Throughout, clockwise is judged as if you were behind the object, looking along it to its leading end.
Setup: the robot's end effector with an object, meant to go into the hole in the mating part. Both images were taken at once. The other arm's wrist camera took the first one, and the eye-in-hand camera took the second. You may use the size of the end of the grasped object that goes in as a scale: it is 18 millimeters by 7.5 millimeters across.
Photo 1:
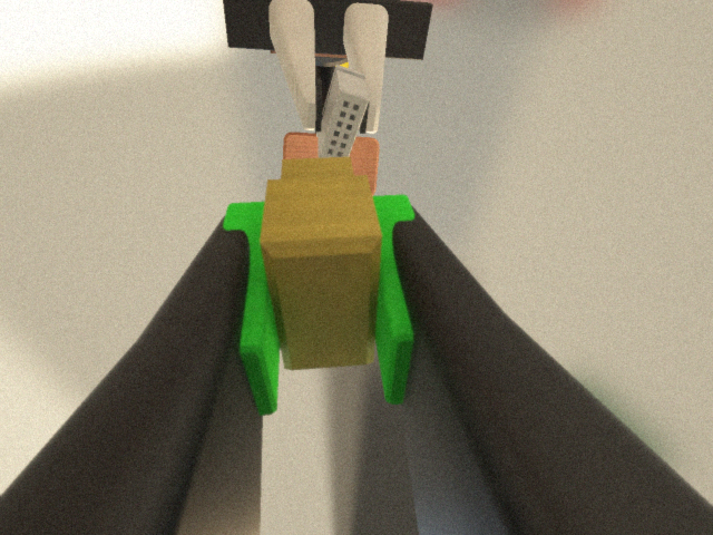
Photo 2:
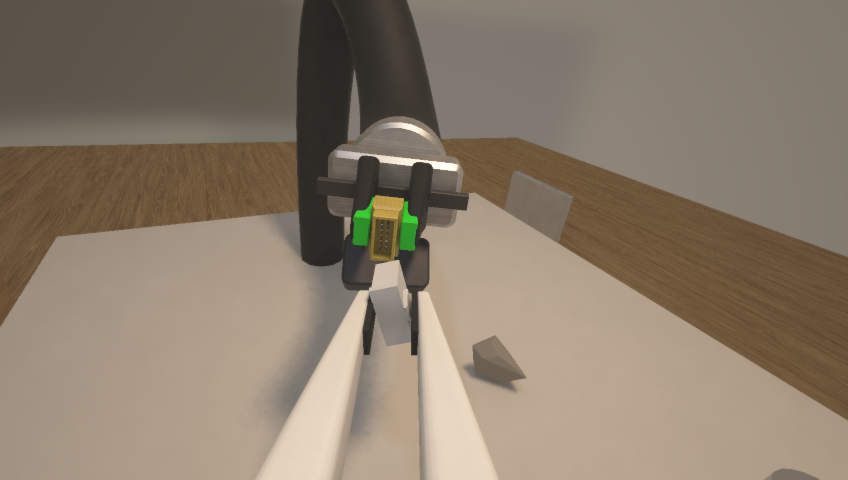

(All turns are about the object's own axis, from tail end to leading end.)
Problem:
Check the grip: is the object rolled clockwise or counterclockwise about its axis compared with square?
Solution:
counterclockwise
